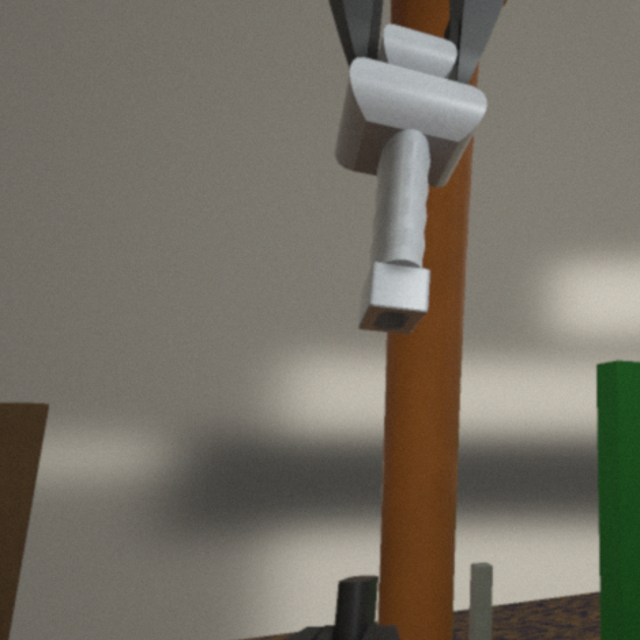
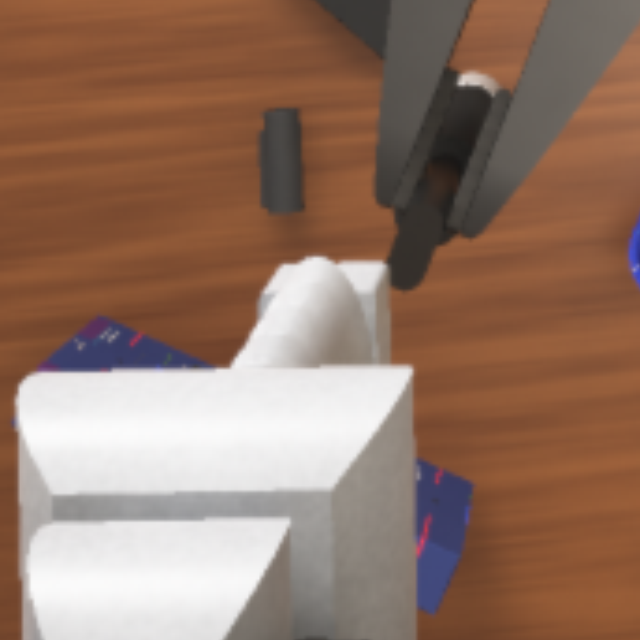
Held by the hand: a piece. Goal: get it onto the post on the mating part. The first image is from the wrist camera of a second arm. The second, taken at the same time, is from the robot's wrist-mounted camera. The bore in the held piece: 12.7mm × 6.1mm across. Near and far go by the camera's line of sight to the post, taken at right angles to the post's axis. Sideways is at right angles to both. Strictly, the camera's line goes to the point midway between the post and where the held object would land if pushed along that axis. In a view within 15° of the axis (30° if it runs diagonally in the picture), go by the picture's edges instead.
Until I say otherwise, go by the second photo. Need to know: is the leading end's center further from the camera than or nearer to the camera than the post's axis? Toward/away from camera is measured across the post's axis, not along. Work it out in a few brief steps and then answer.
The second photo: leading end at (335, 349), post at (413, 247)
The first photo: leading end at (391, 321), post at (359, 578)
Let g be the gap along the axis, d the offset away from the second photo's camera, and s the offset to the right in the second photo
s ≈ -3.4 mm
In the second photo it looks 12.0 mm out along the axis: 0.33 g + 0.94 d + 0.02 s = 12.0
In the first photo it looks 48.0 mm out along the axis: 1.0 g + 0.09 d + 0.03 s = 48.0
Solving: g = 48.5 mm, d = -4.2 mm
Final answer: nearer

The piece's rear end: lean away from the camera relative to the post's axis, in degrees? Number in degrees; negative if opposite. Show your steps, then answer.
Leading end at (335, 349)
50 mm back along its center line: (209, 611)
If it were straight, that would be at (209, 611)
The difference has a component of 0.0 px nearer to the camera
At about 13.71 px/mm, that's 0.0 / 13.71 = 0.0 mm
Its rear end leans asin(0.0 / 50) = 0° that way
Final answer: 0

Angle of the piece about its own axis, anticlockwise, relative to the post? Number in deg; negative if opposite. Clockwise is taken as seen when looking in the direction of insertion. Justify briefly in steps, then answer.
Across its leading end, its midline runs from (280, 350) to (390, 348)
Matched to the post, that would run from (283, 329) to (387, 368)
So it's rolled about 22° anticlockwise
Final answer: 22

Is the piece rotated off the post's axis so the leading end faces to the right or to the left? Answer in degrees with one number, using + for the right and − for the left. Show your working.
Leading end at (335, 349)
50 mm back along its center line: (209, 611)
If it were straight, that would be at (209, 611)
The difference has a component of 0.0 px to the right
At about 13.9 px/mm, that's 0.0 / 13.9 = 0.0 mm
Its rear end leans asin(0.0 / 50) = 0° that way
Final answer: 0

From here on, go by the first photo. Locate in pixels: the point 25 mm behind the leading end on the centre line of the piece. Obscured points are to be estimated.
(399, 211)

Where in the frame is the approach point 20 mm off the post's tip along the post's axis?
(368, 467)

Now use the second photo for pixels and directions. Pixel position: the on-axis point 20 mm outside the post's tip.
(391, 300)

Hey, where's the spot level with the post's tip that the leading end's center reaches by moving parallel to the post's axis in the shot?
(402, 209)

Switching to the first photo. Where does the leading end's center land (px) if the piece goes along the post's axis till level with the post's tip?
(370, 580)
